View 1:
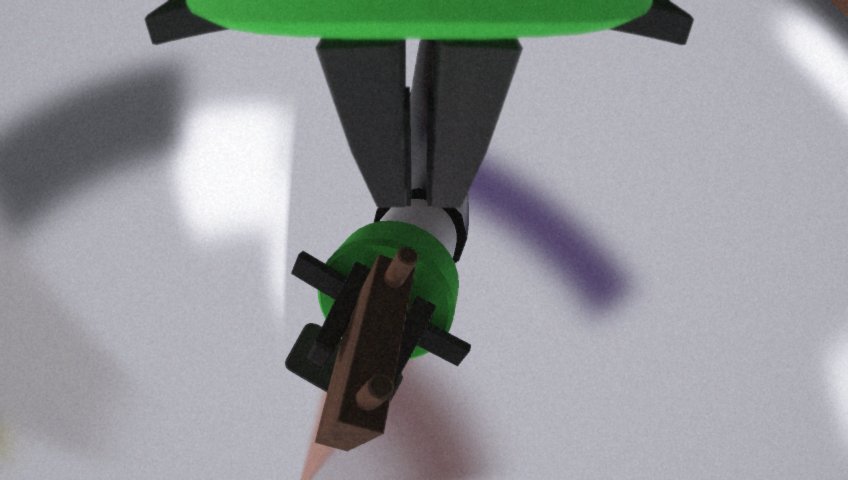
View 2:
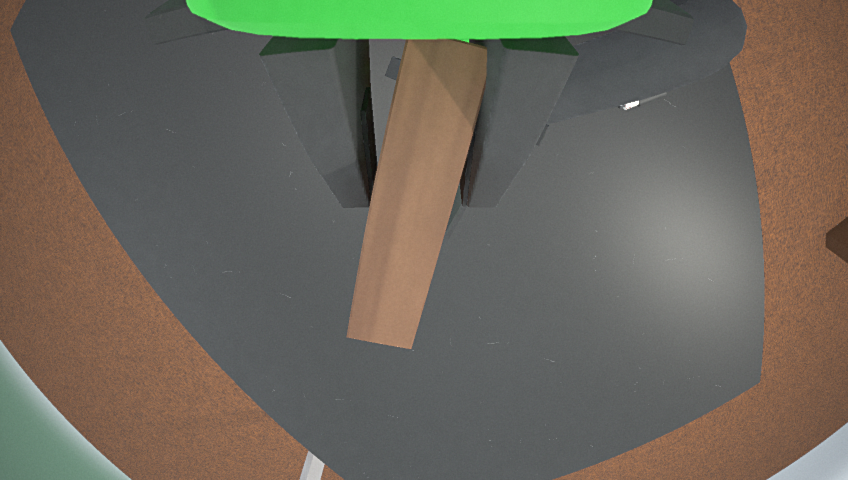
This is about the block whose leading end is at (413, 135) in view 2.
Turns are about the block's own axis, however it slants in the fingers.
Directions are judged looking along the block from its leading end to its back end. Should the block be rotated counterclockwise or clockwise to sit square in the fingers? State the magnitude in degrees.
13.1 deg clockwise
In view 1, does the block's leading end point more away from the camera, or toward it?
toward
